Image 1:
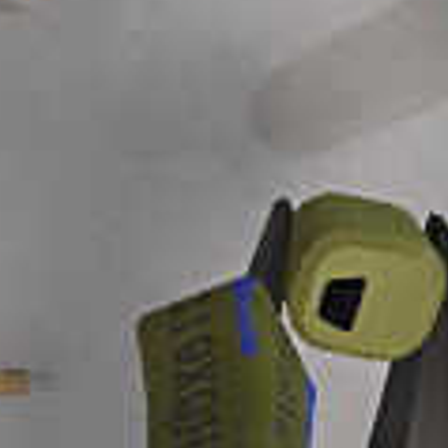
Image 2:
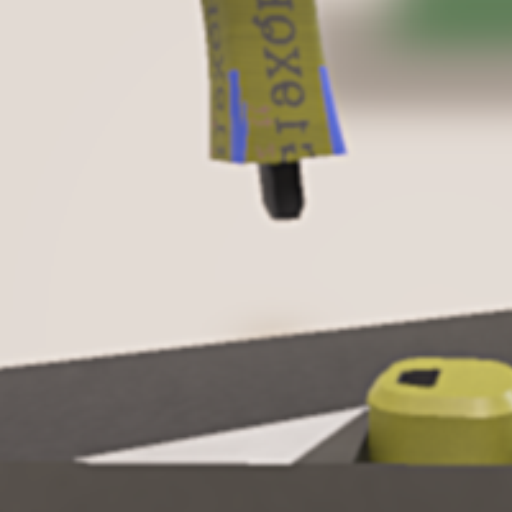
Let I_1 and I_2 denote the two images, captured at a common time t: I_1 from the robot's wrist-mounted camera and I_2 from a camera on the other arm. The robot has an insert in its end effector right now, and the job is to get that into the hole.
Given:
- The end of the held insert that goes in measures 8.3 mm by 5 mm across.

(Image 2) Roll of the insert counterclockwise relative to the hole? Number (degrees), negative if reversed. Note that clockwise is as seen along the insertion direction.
39
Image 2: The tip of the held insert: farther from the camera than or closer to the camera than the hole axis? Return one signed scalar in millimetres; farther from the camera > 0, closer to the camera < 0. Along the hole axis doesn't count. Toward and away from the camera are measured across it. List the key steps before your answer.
Image 2: tip at (284, 219), hole at (418, 377)
Image 1: tip at (225, 318), hole at (340, 302)
Let g be the gap along the axis, d the offset away from image 2's camera, and s the offset to the right in image 2
s ≈ -19.5 mm
In image 2 it looks 24.7 mm out along the axis: 0.95 g + 0.32 d + 0.03 s = 24.7
In image 1 it looks -2.9 mm out along the axis: 0.52 g - 0.8 d + 0.29 s = -2.9
Solving: g = 22.8 mm, d = 11.4 mm
So: 11.4
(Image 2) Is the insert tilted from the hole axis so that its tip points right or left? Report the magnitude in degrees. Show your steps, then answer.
Tip at (284, 219)
20 mm back along its center line: (267, 82)
If it were straight, that would be at (276, 82)
The difference has a component of 8.3 px left
At about 6.94 px/mm, that's 8.3 / 6.94 = 1.2 mm
Its rear end leans asin(1.2 / 20) = 3° that way, so its tip points right
So: Right, 3°
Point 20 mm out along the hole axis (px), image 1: (368, 376)
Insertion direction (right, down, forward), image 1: [-0.04, -0.30, 0.95]
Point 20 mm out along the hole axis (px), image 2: (417, 245)
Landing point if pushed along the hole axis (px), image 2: (292, 360)
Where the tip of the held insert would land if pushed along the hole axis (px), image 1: (213, 239)
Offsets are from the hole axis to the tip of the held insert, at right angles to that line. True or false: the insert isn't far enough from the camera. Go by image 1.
True
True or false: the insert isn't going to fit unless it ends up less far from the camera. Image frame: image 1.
False
